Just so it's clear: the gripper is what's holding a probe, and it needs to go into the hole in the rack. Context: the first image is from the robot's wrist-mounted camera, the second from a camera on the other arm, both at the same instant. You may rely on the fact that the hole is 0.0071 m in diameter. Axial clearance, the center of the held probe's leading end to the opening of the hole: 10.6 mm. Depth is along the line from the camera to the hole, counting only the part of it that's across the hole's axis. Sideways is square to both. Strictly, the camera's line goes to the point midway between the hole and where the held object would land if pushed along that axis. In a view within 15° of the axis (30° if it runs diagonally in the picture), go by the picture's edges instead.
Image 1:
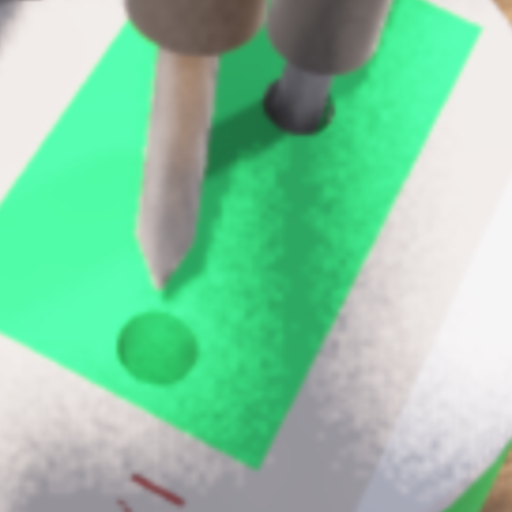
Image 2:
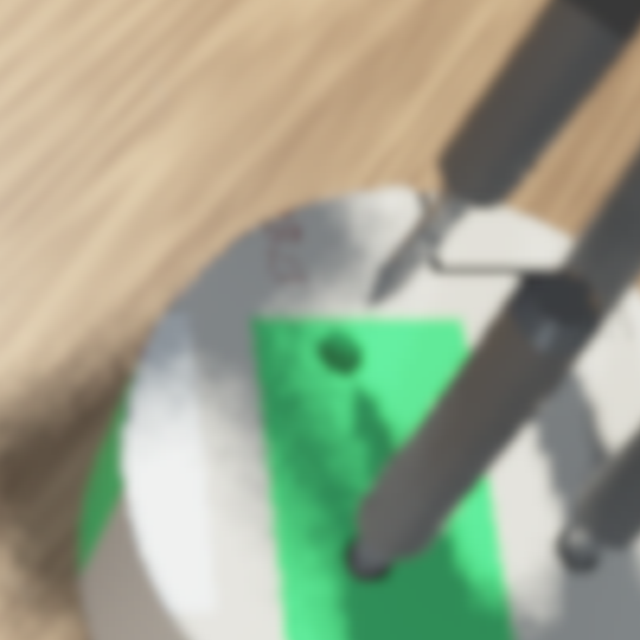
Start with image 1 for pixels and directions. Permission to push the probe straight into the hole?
Not yet. Swing the probe's top 4.3° to the right and 3.1° toward the viewer, pivoting on its lower end. Move the probe 1.2 mm to the right and 0.9 mm away from the viewer. Then slide it straight in.
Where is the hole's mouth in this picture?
[157, 347]
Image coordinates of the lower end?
[158, 286]
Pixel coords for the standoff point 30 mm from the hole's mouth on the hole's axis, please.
[210, 143]
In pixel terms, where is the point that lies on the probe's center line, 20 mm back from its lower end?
[178, 128]
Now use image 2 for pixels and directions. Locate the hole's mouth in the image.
[341, 353]
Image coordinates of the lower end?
[369, 307]
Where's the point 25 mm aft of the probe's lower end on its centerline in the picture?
[445, 212]
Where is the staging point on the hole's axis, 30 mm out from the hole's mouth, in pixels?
[409, 237]
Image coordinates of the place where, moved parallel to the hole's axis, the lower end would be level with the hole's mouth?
[346, 346]
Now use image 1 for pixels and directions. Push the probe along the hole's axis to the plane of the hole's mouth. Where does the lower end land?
[141, 353]
